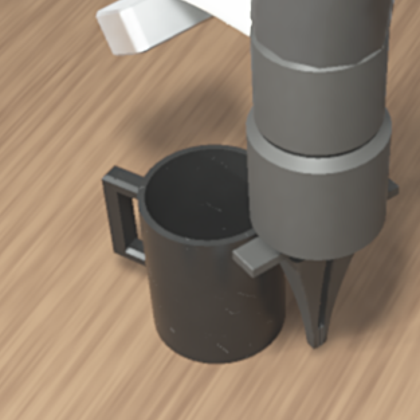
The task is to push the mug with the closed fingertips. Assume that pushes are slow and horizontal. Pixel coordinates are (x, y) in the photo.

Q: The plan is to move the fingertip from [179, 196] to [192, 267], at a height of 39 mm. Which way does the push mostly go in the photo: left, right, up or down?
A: down

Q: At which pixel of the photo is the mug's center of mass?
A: [205, 259]

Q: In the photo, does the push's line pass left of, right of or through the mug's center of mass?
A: Left of it

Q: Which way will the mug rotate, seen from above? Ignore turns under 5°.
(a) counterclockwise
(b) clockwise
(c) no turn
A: a
